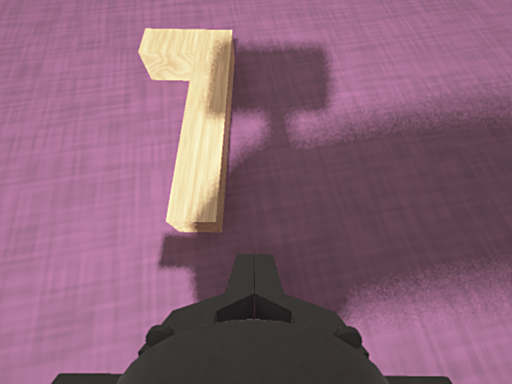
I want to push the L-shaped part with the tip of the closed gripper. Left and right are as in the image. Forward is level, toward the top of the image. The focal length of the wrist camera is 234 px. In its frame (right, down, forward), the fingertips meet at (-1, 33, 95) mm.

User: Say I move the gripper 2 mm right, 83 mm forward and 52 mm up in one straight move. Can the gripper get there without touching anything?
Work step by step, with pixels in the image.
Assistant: Path of the gripper's tip: (254, 273) to (262, 0)
Height above the table: 7 mm to 59 mm
Nothing is in the way.
Answer: Yes

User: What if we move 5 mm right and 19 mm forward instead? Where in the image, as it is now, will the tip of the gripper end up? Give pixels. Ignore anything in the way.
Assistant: (266, 228)
